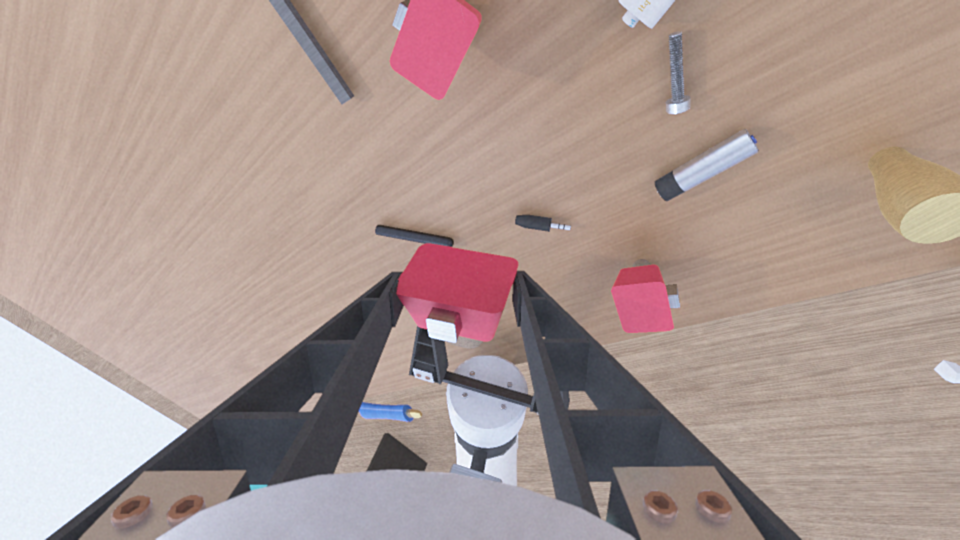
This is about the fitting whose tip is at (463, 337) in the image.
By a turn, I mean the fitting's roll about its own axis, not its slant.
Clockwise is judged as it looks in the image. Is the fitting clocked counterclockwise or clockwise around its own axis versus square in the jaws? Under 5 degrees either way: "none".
clockwise

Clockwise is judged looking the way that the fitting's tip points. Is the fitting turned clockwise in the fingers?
yes

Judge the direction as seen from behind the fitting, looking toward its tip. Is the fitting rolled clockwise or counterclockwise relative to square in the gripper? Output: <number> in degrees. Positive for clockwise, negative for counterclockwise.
16.8
